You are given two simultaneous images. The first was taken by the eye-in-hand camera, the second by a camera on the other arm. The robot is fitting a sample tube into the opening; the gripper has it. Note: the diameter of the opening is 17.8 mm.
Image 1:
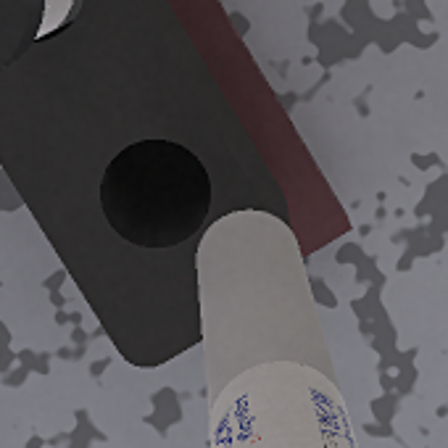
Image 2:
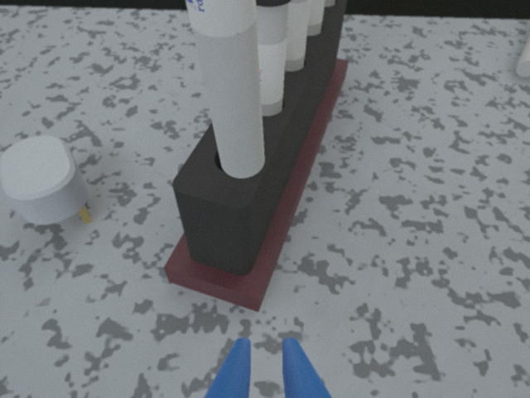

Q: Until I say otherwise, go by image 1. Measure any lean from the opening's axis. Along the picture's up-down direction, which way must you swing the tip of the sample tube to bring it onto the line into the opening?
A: Downward

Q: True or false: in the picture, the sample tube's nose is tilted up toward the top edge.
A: True

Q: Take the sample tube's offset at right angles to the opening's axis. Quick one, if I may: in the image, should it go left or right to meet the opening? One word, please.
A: left

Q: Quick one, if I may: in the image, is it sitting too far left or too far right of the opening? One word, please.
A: right

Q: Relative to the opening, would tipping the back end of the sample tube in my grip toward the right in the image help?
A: No

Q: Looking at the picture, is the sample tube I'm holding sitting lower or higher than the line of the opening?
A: lower

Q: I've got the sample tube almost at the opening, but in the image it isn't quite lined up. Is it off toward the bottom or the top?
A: bottom
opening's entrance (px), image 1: [155, 193]
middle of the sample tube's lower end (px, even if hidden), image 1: [248, 257]
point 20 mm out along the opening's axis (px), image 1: [147, 218]
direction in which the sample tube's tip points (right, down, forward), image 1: [-0.11, -0.23, 0.97]
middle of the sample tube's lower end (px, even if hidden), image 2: [243, 162]
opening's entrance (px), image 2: [235, 158]
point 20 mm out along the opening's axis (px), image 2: [233, 120]
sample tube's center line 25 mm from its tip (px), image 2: [236, 112]
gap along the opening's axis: 14 mm
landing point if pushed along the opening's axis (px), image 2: [243, 187]
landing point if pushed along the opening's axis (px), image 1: [247, 238]

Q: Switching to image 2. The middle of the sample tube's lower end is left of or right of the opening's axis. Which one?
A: right

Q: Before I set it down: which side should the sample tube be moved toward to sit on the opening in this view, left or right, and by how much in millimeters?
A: Left, 3 millimeters
